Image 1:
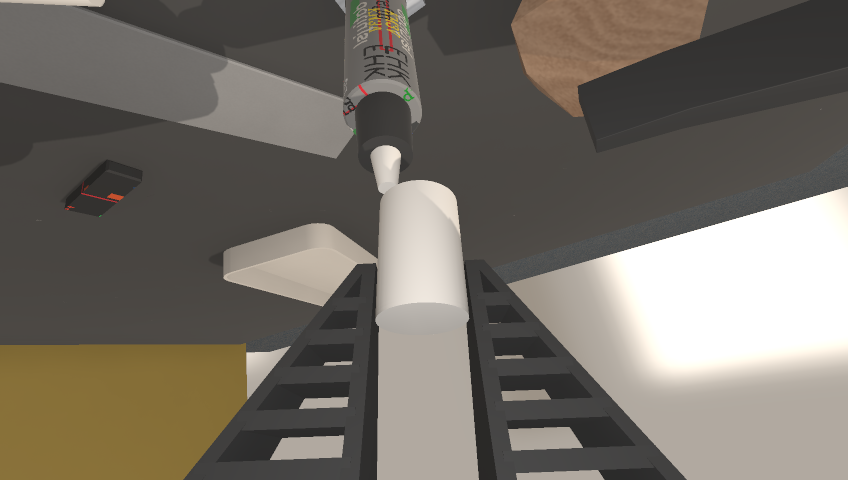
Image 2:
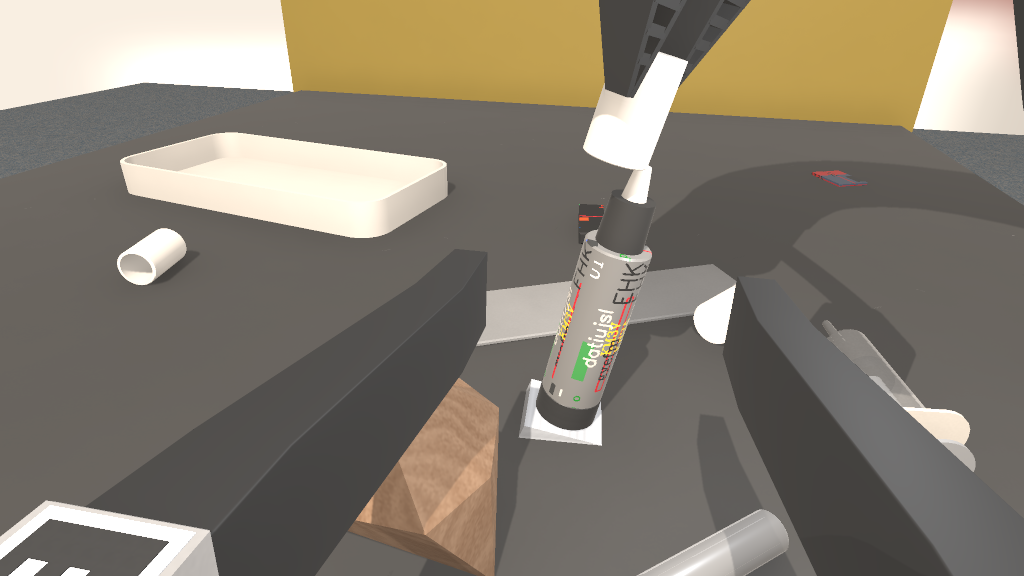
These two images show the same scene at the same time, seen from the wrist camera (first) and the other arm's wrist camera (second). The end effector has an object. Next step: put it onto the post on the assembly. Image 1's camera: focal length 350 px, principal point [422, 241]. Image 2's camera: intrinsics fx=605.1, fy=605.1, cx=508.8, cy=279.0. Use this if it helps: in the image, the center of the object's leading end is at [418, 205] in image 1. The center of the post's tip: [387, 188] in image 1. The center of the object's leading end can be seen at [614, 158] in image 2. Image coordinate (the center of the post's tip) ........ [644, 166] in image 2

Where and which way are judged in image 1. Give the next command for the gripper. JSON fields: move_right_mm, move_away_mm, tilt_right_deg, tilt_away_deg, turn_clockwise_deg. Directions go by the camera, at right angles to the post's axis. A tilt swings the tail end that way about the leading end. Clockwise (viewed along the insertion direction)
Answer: {"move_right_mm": -6.7, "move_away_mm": -6.3, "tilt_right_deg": 4, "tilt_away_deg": 1, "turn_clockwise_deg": 0}

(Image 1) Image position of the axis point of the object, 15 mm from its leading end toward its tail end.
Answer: [420, 259]

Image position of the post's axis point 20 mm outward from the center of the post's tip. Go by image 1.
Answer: [393, 267]

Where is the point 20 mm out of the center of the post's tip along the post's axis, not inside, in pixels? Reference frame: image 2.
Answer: [668, 93]

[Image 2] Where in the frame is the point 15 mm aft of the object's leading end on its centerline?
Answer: [634, 103]

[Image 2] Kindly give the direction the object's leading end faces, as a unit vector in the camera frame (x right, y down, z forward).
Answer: [-0.27, 0.87, 0.42]

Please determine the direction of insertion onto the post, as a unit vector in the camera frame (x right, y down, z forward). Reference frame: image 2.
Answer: [-0.21, 0.86, 0.46]

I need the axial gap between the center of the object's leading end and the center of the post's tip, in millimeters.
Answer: 0.8

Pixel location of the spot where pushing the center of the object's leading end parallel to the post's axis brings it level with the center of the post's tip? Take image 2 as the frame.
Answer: [613, 160]

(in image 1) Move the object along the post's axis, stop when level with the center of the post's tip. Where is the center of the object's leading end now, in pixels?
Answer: [418, 202]
